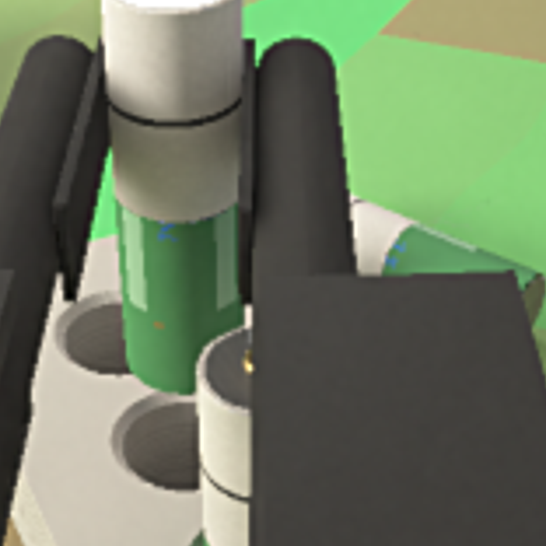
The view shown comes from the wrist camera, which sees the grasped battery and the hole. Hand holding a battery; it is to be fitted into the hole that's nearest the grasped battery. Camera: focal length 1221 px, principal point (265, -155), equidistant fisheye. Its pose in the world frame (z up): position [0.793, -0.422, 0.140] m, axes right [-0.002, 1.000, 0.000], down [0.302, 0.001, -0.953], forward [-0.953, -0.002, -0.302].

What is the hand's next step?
It's lined up and straight, so push it straight in.

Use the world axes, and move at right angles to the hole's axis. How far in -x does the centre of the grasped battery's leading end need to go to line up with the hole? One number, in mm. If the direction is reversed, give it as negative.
0.7

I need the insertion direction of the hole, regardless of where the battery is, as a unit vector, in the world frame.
[0.00, 0.00, -1.00]

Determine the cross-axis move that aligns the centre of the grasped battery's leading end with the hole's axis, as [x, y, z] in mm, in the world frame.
[-0.7, -0.6, 0.0]
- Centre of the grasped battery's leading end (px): (186, 357)
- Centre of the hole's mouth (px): (186, 437)
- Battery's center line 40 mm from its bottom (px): (174, 68)
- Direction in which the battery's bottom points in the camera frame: [0.00, 0.95, 0.30]
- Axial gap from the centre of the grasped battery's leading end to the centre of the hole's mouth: 14.9 mm
